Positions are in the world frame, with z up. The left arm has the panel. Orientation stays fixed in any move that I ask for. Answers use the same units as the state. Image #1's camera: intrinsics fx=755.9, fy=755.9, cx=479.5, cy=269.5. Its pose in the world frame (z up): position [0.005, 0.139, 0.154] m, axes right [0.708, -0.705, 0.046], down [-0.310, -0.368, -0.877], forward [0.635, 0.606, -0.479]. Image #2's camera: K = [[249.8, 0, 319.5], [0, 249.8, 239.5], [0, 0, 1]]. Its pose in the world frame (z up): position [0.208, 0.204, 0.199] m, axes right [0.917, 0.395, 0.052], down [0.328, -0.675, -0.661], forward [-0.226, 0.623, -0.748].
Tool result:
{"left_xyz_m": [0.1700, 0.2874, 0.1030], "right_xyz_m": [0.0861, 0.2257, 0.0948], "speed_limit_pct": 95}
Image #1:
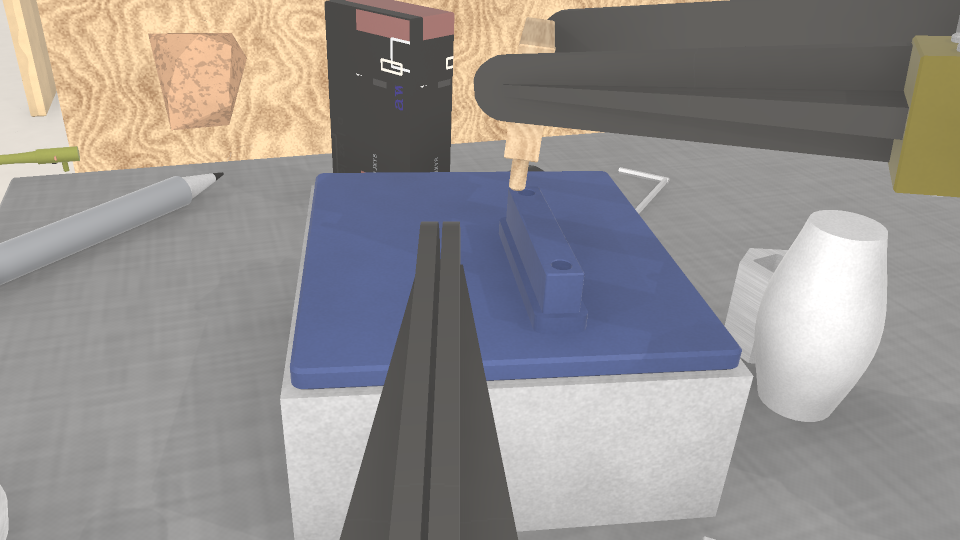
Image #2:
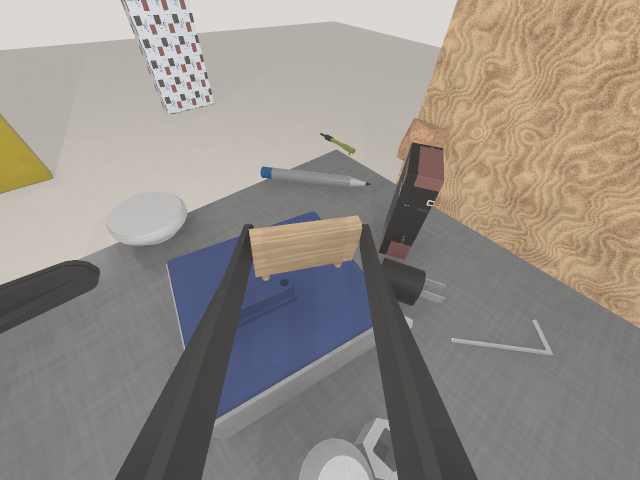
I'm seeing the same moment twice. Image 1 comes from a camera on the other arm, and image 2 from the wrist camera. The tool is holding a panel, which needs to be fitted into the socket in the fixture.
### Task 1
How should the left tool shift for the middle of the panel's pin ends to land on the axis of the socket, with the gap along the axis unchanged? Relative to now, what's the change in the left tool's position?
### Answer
[-0.0211, -0.0279, 0.0000]

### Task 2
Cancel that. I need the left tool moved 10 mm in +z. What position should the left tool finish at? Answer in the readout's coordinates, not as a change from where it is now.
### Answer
[0.1700, 0.2874, 0.1130]

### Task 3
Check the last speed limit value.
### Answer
95%
